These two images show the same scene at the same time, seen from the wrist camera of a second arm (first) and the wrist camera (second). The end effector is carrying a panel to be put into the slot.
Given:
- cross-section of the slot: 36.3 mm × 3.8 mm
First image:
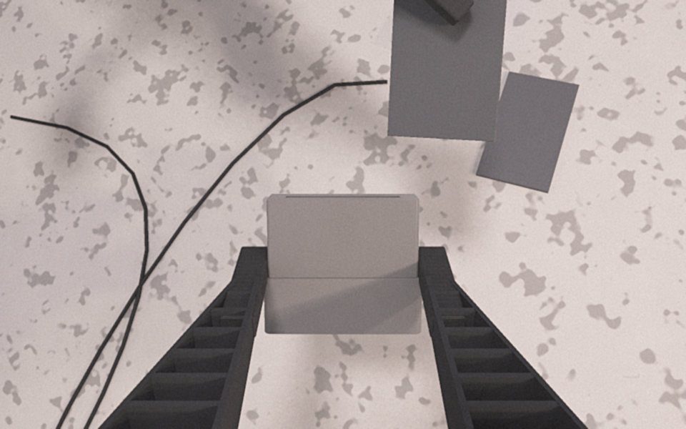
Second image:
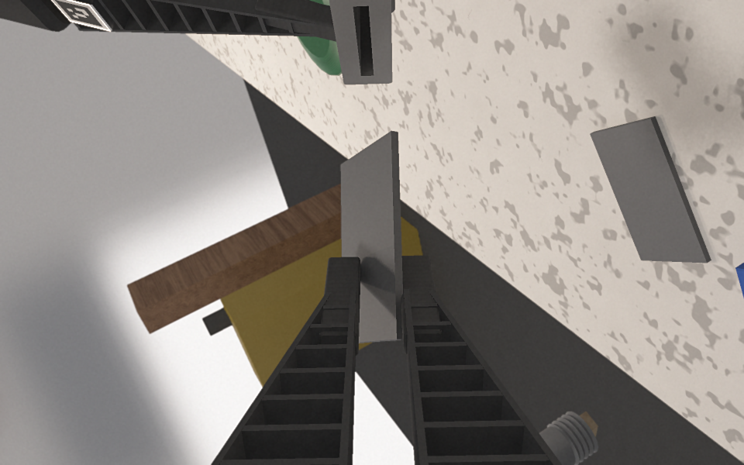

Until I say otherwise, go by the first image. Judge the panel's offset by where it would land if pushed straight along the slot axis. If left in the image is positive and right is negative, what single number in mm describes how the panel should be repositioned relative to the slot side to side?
+30 mm

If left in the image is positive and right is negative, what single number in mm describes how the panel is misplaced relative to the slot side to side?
-30 mm

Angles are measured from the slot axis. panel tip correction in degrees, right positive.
2
